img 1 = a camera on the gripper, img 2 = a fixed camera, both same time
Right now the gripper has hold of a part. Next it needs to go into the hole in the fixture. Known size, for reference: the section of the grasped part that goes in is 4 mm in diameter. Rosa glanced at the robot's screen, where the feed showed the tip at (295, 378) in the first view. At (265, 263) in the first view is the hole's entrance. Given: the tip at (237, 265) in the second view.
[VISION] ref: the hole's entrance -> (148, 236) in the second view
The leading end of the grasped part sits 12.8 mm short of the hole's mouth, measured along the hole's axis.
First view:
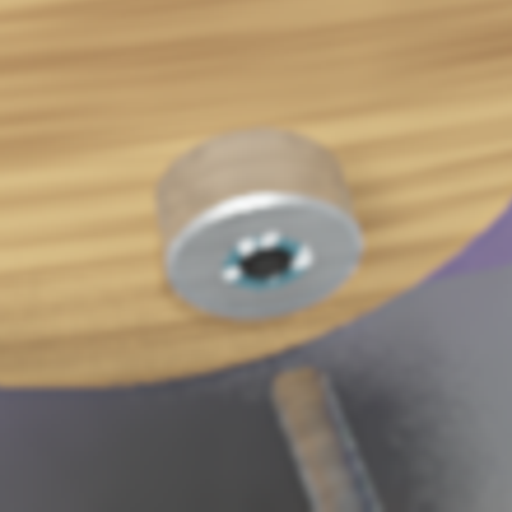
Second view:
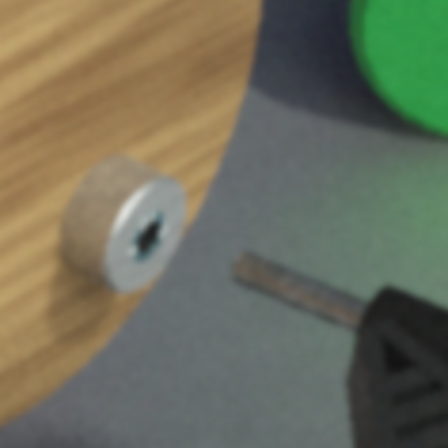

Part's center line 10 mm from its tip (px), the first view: (339, 490)
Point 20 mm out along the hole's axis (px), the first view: (316, 476)
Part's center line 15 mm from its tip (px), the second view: (351, 313)
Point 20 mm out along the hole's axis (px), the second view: (285, 306)
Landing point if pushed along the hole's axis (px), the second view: (150, 221)
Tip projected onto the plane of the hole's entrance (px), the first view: (264, 245)
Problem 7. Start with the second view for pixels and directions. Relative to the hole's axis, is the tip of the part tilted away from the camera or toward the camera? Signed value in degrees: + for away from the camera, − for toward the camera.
-4.7
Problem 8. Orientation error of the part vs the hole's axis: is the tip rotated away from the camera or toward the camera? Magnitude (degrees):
4.7° toward
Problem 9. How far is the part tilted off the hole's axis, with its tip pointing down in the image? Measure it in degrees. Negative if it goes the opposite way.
3.8
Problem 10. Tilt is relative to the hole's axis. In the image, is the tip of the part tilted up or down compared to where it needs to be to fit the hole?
down
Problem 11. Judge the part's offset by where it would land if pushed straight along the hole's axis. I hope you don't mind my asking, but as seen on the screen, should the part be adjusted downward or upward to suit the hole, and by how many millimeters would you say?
Downward, 1.8 mm
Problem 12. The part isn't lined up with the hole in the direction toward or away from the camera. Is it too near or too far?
Too near
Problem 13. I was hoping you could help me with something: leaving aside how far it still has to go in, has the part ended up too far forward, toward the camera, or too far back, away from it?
forward
